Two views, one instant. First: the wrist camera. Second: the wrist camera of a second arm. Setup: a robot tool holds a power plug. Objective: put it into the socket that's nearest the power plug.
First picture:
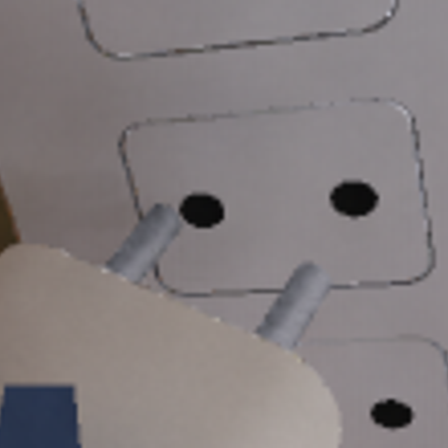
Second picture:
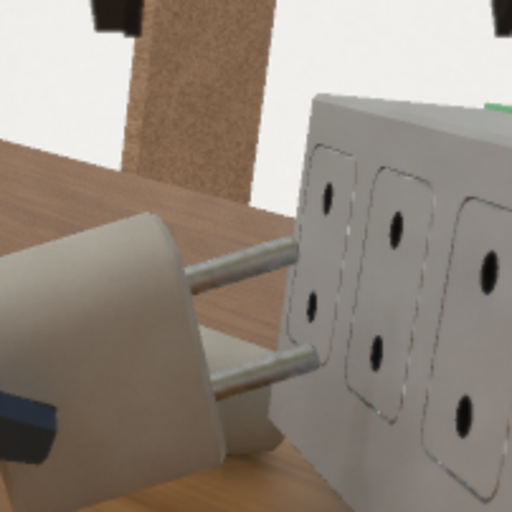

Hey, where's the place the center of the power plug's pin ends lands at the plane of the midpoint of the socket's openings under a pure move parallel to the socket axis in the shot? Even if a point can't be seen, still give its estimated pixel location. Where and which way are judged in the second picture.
(376, 308)

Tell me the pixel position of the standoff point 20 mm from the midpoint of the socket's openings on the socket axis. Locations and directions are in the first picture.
(266, 318)

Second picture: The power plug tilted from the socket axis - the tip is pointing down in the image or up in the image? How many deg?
up, 22°

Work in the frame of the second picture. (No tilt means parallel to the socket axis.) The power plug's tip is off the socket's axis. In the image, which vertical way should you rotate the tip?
Down

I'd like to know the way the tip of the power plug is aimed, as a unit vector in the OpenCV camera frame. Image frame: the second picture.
[0.95, -0.30, 0.01]

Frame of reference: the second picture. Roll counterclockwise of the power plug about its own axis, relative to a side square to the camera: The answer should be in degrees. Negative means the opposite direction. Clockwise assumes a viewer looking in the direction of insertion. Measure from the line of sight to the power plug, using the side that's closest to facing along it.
-29

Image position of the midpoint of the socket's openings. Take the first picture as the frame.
(276, 204)

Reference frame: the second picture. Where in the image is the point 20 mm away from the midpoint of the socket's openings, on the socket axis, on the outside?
(257, 282)

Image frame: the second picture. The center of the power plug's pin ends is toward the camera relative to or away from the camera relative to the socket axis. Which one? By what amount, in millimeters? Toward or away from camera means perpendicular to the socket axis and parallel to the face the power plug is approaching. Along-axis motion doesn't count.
away, 4 mm

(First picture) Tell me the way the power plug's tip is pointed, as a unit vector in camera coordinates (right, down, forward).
[0.53, -0.53, 0.66]

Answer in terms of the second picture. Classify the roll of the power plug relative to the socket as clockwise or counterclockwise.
clockwise

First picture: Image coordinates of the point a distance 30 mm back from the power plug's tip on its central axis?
(108, 433)

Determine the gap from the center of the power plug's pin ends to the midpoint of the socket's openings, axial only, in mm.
11 mm

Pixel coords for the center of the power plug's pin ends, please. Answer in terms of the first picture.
(239, 244)

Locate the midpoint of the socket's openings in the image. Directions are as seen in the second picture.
(386, 292)

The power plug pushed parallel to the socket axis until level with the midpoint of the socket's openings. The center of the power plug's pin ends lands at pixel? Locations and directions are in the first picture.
(246, 185)

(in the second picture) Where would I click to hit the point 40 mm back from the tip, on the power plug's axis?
(56, 380)

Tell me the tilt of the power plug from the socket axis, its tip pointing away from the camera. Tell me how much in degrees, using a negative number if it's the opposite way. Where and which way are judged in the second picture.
-4

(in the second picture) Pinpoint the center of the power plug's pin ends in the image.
(306, 303)

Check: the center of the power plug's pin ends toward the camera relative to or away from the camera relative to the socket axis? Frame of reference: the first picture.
toward

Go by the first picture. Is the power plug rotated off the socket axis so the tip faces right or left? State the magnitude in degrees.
right, 21°

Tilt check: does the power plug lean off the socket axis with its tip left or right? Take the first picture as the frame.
right
